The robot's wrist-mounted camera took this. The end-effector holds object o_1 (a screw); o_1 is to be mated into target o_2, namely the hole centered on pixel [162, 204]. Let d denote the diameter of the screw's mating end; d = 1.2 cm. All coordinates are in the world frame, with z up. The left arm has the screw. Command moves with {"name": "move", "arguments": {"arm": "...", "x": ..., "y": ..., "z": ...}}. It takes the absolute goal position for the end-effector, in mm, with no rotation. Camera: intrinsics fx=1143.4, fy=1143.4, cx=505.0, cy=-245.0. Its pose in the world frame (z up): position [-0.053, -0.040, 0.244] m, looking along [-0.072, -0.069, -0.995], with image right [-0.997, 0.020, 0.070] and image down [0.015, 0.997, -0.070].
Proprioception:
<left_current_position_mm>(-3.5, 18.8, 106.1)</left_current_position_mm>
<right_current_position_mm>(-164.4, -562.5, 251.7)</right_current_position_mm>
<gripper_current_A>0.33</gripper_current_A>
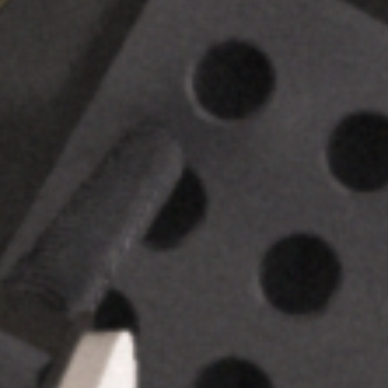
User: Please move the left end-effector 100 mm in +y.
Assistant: {"name": "move", "arguments": {"arm": "left", "x": -3.5, "y": 118.8, "z": 106.1}}
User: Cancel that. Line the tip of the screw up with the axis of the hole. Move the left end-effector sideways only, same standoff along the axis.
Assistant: {"name": "move", "arguments": {"arm": "left", "x": -5.5, "y": 26.5, "z": 106.1}}
